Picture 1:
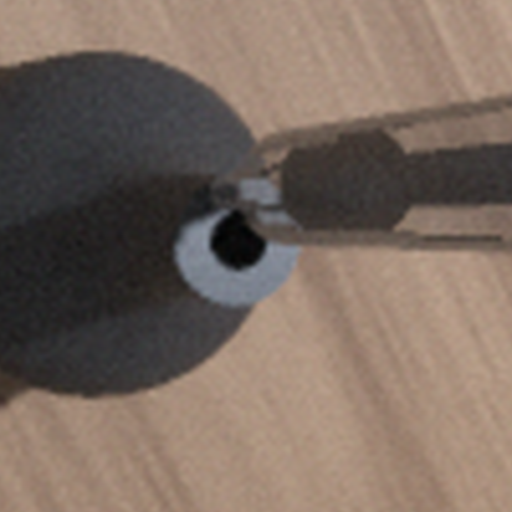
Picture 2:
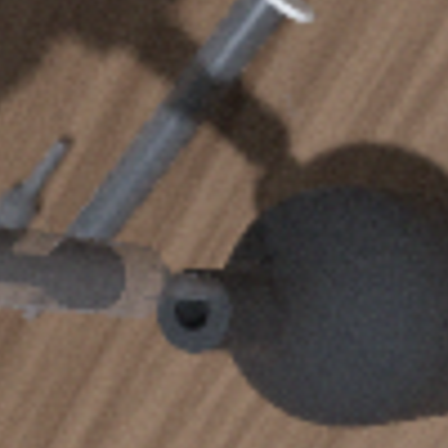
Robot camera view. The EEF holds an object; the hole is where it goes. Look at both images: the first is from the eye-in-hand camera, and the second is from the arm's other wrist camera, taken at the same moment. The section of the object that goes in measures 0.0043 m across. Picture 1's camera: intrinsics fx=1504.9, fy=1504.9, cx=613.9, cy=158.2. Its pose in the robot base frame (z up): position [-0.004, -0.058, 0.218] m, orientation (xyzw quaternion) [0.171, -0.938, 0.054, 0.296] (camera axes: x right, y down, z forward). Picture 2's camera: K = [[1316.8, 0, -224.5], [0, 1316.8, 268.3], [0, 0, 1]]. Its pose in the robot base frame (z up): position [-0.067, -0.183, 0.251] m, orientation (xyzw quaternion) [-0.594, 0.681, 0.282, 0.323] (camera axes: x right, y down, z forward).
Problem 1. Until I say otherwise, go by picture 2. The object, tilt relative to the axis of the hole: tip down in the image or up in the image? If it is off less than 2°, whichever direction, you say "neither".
Down
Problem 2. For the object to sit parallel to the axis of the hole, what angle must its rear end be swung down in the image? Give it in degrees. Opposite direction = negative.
4
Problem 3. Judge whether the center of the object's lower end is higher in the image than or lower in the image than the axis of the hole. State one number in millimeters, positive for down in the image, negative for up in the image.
-3
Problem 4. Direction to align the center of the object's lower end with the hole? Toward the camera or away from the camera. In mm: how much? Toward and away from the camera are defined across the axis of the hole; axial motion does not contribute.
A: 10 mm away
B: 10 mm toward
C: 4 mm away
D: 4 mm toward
C
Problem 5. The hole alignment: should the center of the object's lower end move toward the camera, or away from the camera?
Away
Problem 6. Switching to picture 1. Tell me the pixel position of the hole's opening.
[239, 240]
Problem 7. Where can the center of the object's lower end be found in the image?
[227, 191]
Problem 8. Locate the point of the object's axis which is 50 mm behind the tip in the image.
[453, 177]
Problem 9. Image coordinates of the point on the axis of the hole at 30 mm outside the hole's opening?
[377, 256]
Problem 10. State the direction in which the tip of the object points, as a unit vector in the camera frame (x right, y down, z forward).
[-0.53, 0.04, 0.85]
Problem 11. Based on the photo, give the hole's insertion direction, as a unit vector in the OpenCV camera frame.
[-0.57, 0.00, 0.82]
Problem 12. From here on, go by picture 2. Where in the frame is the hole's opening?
[192, 311]
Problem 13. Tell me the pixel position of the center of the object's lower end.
[211, 288]
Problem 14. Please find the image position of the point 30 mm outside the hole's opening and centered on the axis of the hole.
[64, 315]
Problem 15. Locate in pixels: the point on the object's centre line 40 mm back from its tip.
[38, 270]
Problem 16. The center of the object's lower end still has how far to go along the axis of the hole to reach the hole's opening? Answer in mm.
0 mm
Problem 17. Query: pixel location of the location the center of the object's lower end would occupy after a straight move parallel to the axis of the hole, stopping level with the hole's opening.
[213, 288]
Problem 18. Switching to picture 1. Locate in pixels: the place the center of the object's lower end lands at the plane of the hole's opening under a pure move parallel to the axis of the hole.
[226, 191]
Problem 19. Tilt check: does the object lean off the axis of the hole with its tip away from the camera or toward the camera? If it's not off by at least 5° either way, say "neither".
neither
